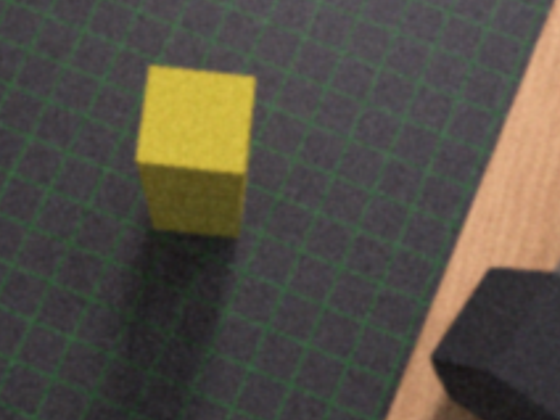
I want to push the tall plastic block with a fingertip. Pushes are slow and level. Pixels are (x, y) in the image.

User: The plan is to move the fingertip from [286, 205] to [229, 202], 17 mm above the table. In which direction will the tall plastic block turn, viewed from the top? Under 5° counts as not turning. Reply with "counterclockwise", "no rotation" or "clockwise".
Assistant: clockwise
